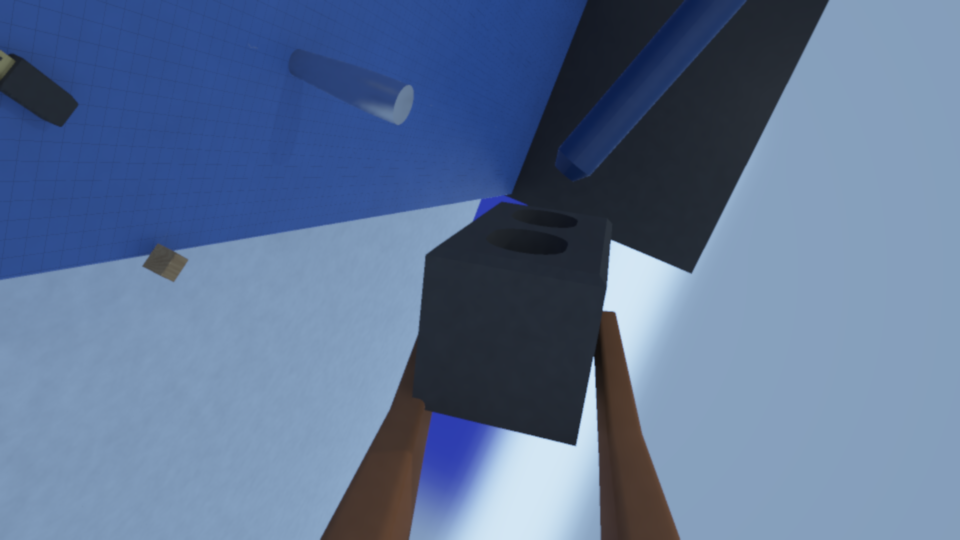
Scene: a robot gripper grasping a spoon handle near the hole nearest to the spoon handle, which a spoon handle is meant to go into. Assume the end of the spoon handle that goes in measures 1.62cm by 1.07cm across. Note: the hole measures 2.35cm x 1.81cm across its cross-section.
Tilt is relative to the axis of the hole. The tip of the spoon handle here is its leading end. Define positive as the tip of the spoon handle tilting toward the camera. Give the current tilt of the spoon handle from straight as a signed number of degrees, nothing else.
-2
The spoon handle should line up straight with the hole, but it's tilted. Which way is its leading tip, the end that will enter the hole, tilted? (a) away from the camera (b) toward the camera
a
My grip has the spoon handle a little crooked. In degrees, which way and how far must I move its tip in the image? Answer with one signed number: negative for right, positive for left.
-32°
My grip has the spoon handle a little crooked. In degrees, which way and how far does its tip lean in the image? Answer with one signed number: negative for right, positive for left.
32°
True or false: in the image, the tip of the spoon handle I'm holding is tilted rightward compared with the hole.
False
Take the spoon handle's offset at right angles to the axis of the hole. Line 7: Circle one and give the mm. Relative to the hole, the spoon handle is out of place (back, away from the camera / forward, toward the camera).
Forward, toward the camera, 5 mm
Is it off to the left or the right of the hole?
right
